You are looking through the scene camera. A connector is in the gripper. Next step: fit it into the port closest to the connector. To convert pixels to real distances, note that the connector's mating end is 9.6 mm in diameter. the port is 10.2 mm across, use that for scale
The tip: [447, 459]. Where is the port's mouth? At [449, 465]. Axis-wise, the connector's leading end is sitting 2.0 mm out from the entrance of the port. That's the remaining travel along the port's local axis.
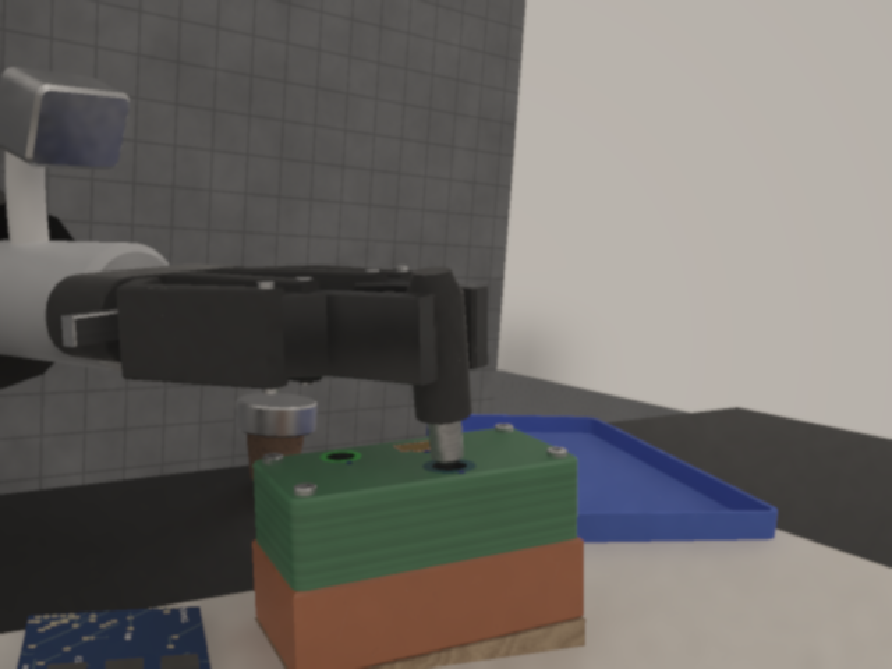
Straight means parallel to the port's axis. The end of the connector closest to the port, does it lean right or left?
It leans right.
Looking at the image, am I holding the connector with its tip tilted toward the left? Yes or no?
No
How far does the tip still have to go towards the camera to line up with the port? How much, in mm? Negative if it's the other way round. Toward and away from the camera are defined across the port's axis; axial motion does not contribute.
-0.7
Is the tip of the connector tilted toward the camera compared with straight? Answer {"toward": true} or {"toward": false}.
{"toward": false}
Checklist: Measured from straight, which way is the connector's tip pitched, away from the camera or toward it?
The tip is pitched 7° away from the camera.
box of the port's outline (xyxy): [431, 460, 467, 471]
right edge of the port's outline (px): [467, 465]
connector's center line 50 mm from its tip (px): [433, 290]
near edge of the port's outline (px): [449, 471]
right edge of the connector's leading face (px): [459, 458]
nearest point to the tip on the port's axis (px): [449, 459]
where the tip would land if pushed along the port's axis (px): [447, 466]
